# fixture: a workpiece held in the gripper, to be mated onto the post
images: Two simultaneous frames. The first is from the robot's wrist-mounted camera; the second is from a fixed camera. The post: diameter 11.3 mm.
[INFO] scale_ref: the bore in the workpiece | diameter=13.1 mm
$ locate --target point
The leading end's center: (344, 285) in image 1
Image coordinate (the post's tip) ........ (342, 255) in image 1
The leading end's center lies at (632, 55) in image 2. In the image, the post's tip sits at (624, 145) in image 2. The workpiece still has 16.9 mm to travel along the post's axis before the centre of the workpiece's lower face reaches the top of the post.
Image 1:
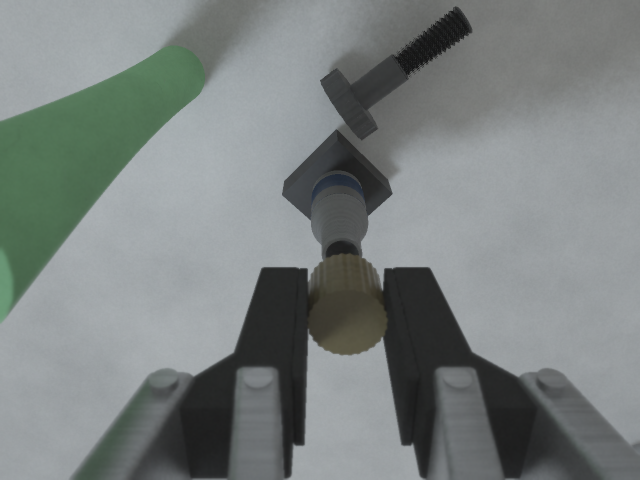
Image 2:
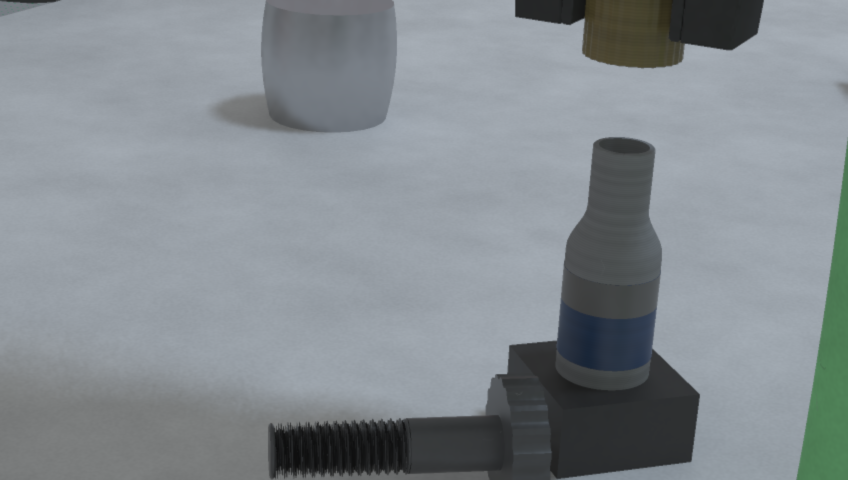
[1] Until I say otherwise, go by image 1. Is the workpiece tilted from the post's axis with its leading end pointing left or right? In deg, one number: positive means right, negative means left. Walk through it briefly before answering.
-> Leading end at (344, 285)
10 mm back along its center line: (346, 307)
If it were straight, that would be at (346, 307)
The difference has a component of 0.0 px right
At about 4.35 px/mm, that's 0.0 / 4.35 = 0.0 mm
Its back end leans asin(0.0 / 10) = 0° that way
Final answer: 0
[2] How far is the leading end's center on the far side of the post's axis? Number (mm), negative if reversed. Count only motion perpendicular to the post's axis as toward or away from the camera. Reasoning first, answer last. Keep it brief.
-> Image 1: leading end at (344, 285), post at (342, 255)
Image 2: leading end at (632, 55), post at (624, 145)
Let g be the gap along the axis, d the offset away from image 1's camera, and s the offset to the right in image 1
s ≈ 0.0 mm
In image 1 it looks 7.4 mm out along the axis: 0.48 g + 0.88 d = 7.4
In image 2 it looks 15.9 mm out along the axis: 0.96 g + 0.28 d + 0.07 s = 15.9
Solving: g = 16.8 mm, d = -0.7 mm
Final answer: -0.7
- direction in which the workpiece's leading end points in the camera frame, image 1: [0.00, -0.45, 0.89]
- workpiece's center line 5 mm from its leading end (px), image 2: (635, 27)
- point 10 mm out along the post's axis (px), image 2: (629, 92)
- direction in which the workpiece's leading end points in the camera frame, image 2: [-0.04, 0.93, 0.37]
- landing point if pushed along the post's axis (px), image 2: (623, 146)
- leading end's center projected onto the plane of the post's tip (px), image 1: (341, 252)
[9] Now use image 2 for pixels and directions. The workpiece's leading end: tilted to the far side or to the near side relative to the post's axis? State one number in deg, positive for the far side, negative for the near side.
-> 0
